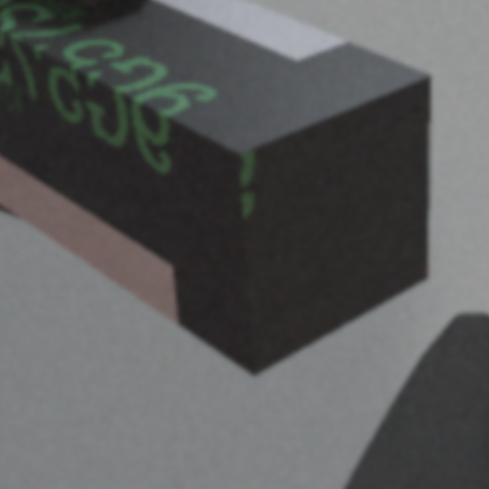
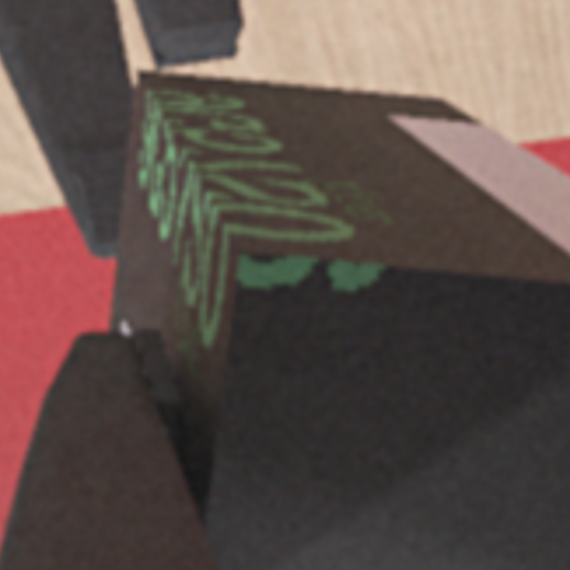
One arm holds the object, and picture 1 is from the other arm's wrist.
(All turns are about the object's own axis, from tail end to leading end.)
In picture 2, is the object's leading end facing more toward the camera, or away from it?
away
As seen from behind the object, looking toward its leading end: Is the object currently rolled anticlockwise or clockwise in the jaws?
clockwise
